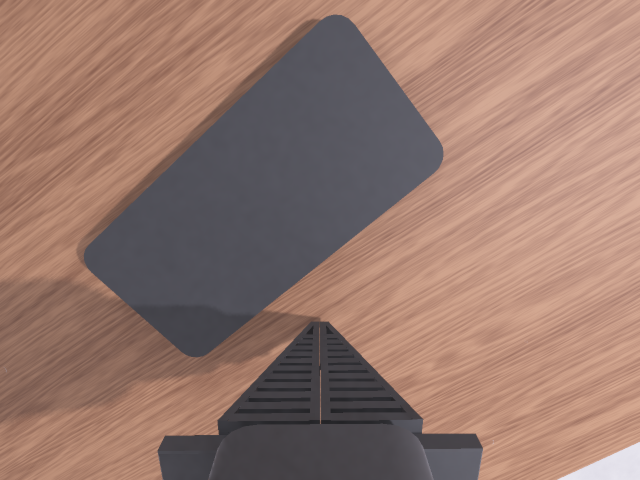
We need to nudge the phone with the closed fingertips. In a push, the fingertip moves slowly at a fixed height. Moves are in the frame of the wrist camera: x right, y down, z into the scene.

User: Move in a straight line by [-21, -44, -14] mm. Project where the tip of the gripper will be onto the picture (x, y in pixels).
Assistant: [271, 232]

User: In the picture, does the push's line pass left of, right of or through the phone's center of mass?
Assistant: Through it

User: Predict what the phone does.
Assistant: It slides along with almost no turn.
